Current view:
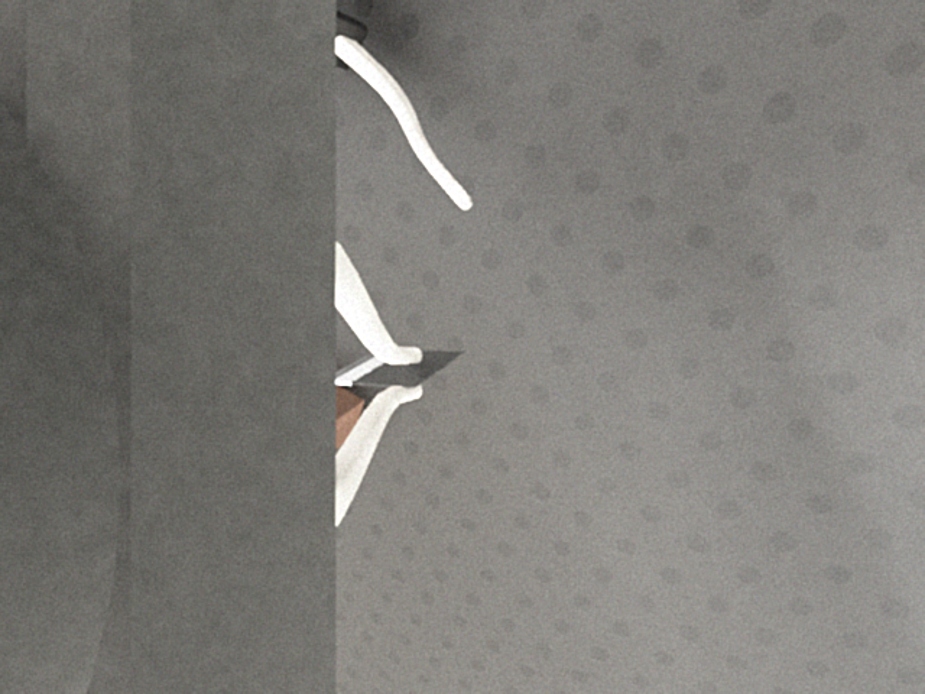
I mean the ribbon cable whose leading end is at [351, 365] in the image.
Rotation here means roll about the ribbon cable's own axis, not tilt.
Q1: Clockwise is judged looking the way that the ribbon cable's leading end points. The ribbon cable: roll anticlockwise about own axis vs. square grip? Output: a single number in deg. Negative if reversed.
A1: 20
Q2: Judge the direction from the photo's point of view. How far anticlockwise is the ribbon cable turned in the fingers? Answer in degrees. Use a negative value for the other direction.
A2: 20
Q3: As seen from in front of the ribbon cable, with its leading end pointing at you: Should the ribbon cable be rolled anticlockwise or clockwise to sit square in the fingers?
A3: Anticlockwise
